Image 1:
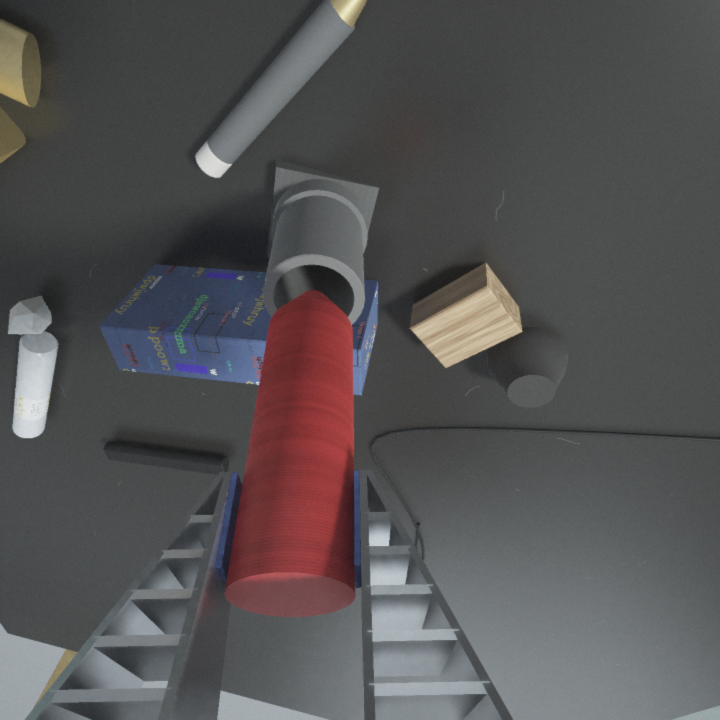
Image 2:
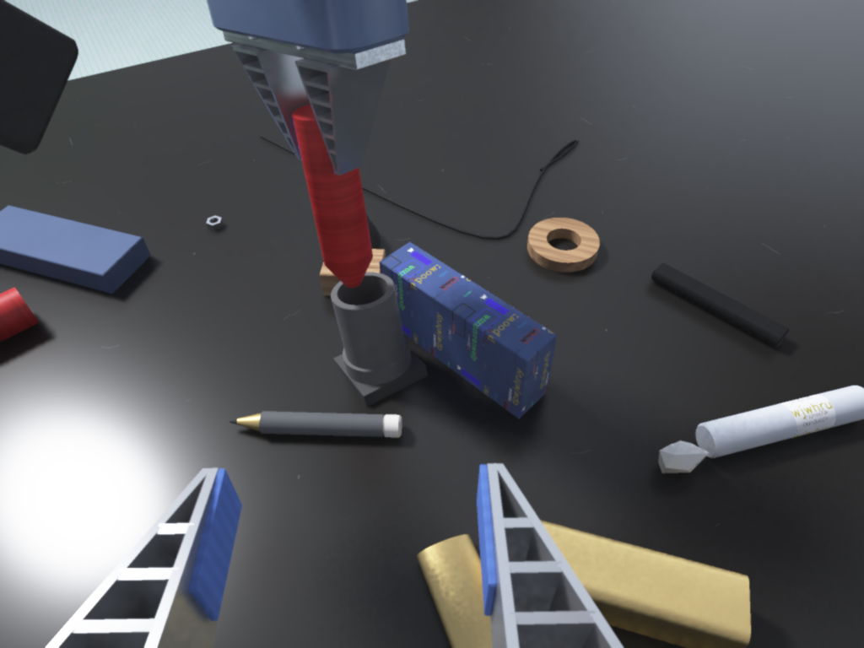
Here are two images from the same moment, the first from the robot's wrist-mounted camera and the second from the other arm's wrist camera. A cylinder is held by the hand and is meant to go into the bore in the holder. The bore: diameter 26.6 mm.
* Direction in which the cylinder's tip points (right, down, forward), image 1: [-0.02, -0.72, 0.69]
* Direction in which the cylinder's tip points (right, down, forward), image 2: [0.08, 0.80, 0.59]
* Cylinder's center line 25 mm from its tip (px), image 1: (309,357)
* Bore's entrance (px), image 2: (362,289)
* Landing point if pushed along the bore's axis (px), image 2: (355,293)
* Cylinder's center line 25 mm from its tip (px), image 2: (345,240)
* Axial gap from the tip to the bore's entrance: 0.63 cm
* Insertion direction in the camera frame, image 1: [-0.02, -0.69, 0.72]
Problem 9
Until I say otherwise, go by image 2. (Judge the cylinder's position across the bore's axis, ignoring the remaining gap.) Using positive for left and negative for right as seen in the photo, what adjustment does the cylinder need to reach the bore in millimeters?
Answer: -4.0 mm
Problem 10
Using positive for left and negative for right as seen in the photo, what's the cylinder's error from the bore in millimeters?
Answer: +4.0 mm
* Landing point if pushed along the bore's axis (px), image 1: (314,288)
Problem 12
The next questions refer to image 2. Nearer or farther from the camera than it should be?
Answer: nearer
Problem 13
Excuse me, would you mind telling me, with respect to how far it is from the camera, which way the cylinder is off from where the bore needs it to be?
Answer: Too near the camera
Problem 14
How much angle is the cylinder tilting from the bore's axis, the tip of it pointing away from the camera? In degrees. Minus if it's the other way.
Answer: -1
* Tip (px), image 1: (313,300)
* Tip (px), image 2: (353,283)
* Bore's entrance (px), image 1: (314,299)
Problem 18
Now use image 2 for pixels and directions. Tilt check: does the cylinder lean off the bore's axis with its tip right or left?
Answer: Left
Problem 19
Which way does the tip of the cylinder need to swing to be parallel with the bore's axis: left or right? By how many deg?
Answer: 2° right
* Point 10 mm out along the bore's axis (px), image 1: (312,318)
